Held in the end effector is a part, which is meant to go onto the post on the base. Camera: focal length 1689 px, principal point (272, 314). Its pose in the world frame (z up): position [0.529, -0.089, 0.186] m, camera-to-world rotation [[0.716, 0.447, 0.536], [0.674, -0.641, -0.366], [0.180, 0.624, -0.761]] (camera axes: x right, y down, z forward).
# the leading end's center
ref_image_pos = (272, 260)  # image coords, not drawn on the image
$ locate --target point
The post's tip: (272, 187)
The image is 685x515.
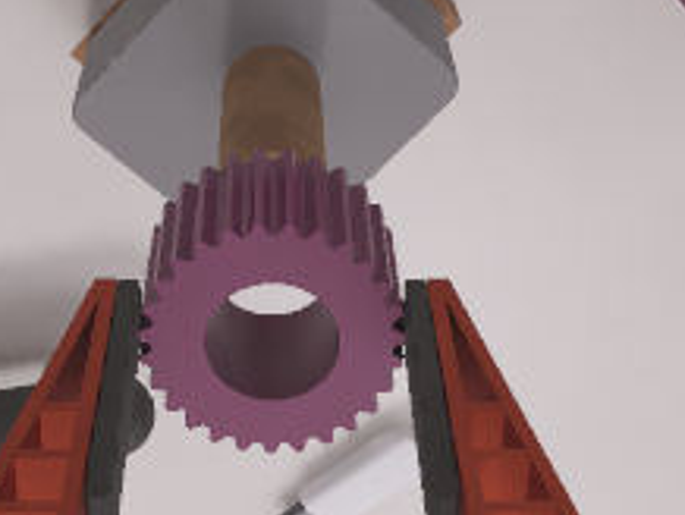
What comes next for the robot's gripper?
It's lined up and straight, so push it straight on.
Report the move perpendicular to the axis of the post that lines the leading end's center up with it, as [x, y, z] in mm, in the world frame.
[0.1, -0.1, 0.0]
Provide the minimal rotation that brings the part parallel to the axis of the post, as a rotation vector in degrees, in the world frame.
[0, 0, 0]
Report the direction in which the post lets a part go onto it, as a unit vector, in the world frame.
[0.24, 0.00, -0.97]
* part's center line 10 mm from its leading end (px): (272, 303)
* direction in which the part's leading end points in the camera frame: [0.00, -0.50, 0.87]
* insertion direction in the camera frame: [0.00, -0.50, 0.87]
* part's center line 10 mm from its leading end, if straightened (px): (272, 303)
